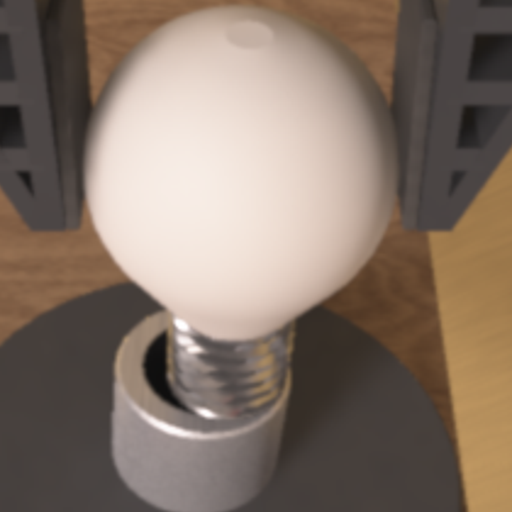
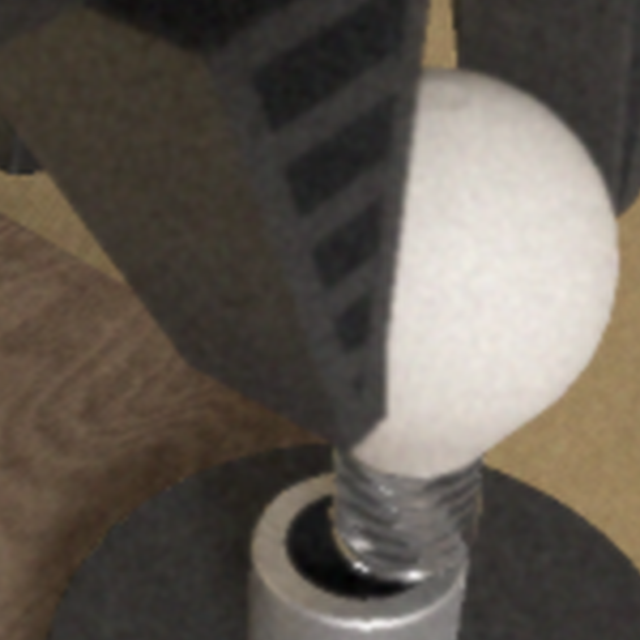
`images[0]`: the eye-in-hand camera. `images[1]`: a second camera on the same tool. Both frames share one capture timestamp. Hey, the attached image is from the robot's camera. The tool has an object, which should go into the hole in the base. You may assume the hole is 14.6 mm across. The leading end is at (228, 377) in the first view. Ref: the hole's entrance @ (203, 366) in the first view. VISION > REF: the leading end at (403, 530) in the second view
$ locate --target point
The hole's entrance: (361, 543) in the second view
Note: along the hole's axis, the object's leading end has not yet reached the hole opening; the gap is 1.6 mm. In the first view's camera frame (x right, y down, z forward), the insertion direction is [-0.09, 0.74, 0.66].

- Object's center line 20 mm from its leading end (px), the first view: (235, 252)
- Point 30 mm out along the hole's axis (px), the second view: (387, 289)
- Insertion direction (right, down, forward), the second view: [-0.10, 0.80, 0.59]
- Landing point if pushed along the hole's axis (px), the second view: (401, 542)
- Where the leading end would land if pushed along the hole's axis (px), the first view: (226, 386)

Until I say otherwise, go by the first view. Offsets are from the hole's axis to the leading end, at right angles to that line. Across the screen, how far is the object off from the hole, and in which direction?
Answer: 2.9 mm to the right

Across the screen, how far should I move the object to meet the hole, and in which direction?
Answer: 2.9 mm to the left

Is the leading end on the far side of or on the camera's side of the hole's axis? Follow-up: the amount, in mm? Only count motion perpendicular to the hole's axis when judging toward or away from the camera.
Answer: 2.6 mm to the camera's side

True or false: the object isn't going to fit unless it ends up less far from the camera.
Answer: False
